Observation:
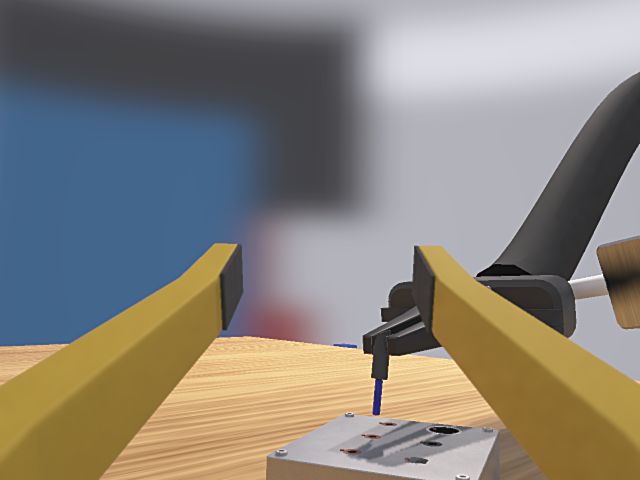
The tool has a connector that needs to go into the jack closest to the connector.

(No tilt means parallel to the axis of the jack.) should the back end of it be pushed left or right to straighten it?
left
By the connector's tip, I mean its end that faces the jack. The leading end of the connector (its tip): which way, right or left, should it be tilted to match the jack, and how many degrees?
Right, 5°
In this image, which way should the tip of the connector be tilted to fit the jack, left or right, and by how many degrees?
Right, 5 degrees
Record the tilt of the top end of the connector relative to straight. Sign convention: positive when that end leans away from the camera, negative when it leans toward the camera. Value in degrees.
6°
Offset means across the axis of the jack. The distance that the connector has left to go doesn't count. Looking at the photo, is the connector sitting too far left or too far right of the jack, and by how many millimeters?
Too far right, 2 mm
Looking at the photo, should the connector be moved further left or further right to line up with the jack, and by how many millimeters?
Further left, 2 mm
